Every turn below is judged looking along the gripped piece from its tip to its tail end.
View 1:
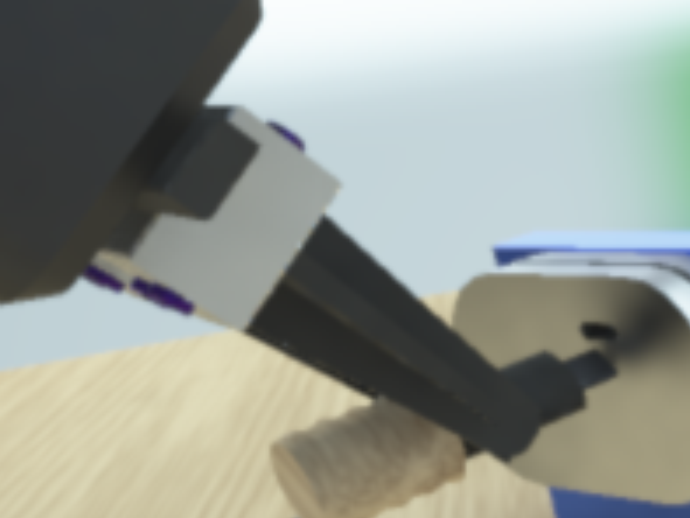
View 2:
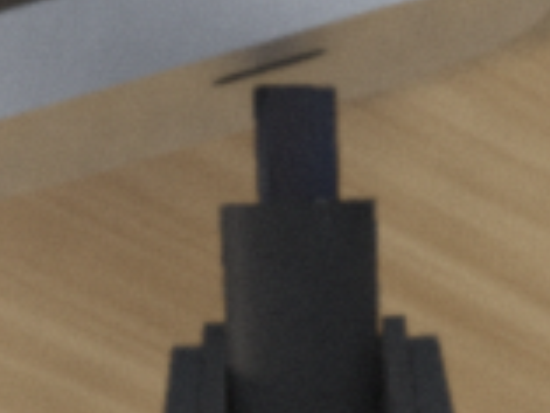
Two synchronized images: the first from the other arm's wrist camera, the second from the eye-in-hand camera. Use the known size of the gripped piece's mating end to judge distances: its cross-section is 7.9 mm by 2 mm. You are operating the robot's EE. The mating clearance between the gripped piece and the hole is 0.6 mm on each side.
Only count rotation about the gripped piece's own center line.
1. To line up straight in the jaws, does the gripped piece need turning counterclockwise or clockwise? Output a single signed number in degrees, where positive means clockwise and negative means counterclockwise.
31
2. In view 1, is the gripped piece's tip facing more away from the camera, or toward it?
Away
